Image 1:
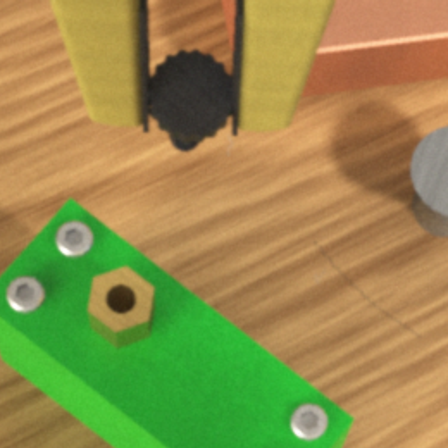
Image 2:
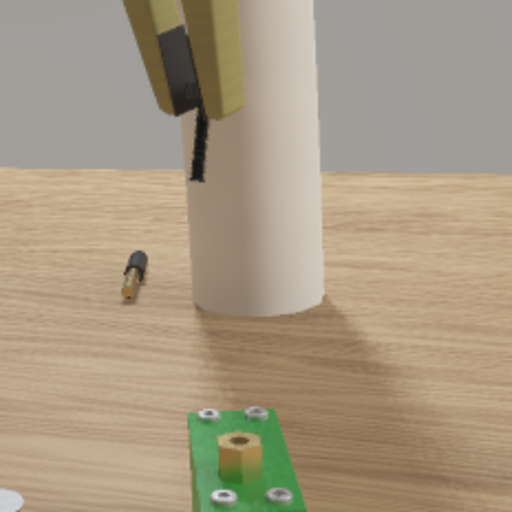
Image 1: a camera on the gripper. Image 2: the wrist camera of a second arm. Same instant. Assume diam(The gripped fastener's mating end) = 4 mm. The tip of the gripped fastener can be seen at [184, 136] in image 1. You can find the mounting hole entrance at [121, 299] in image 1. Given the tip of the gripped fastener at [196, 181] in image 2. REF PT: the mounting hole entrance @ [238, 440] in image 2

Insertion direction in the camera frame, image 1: [-0.11, 0.18, 0.98]
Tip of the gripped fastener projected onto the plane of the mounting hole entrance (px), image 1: [184, 298]
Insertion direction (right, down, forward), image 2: [0.09, 0.96, 0.25]
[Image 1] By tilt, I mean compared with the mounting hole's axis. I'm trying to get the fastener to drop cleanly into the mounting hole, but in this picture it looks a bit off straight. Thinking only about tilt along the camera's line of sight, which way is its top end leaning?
Toward the camera
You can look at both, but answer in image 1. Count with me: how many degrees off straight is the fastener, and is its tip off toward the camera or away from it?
13 degrees, away from the camera.
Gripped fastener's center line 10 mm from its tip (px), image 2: [200, 138]
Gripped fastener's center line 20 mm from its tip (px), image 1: [190, 98]
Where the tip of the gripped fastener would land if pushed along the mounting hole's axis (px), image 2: [208, 429]
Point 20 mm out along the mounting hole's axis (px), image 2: [235, 362]
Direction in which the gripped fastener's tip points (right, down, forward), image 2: [-0.08, 0.99, 0.11]
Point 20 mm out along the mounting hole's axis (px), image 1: [115, 256]
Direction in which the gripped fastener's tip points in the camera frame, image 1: [-0.14, -0.03, 0.99]
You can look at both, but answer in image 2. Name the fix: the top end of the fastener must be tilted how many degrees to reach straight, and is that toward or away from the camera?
10 degrees toward the camera
